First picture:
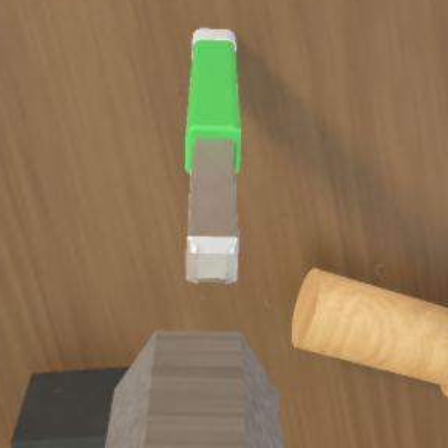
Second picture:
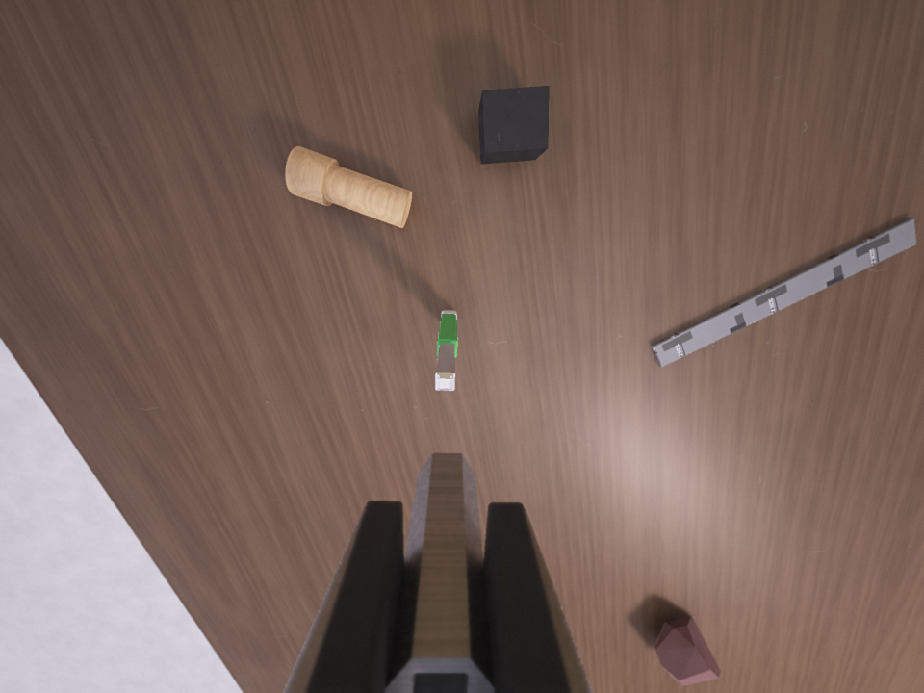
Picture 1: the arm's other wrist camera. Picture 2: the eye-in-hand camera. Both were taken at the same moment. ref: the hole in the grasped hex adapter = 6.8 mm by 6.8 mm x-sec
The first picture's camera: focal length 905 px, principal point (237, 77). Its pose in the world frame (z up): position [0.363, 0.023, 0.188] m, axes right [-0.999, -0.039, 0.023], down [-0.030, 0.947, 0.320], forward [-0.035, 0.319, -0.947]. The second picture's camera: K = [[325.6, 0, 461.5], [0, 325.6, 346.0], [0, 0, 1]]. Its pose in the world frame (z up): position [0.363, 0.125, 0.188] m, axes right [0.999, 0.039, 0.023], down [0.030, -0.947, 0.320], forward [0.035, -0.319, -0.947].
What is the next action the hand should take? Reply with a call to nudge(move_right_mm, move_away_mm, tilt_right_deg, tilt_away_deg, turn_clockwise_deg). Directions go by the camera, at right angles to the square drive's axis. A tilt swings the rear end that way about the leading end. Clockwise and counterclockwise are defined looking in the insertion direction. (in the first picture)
nudge(1.3, 7.8, 0, -1, 0)
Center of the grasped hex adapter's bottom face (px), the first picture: (196, 388)
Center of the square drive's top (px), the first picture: (212, 265)
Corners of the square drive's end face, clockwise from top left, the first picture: (191, 246), (234, 247), (232, 285), (190, 283)
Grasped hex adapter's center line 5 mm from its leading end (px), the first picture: (195, 430)
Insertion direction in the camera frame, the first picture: [-0.02, -0.32, 0.95]
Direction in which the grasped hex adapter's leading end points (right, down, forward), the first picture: [-0.02, -0.34, 0.94]
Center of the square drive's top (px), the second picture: (445, 383)
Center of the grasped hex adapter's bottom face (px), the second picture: (446, 473)
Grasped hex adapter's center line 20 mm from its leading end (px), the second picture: (444, 549)
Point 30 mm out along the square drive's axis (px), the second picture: (441, 437)
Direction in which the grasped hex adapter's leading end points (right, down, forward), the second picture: [-0.02, -0.30, 0.95]
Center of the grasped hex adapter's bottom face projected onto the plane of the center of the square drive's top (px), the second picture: (448, 405)
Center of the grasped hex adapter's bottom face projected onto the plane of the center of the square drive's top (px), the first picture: (202, 207)

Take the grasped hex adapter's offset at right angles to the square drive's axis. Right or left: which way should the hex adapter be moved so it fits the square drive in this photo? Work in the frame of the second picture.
left

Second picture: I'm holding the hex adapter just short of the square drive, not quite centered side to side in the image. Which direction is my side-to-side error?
Rightward.
